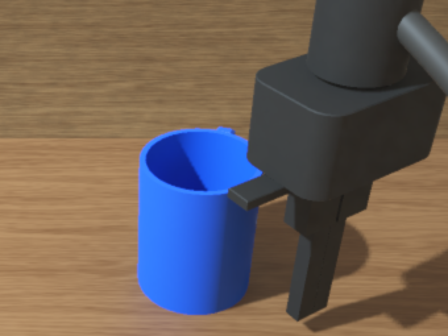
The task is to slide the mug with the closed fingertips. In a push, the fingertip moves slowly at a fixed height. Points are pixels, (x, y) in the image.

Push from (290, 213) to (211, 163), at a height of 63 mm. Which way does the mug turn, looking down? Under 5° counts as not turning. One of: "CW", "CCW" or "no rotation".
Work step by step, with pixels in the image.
In the image, it goes mostly left.
The center of mass is at (199, 224). Projected to the push's height, it's at (201, 195).
The push's line passes above the center of mass.
Pushing left, above the center of mass, turns it counterclockwise.
Answer: CCW
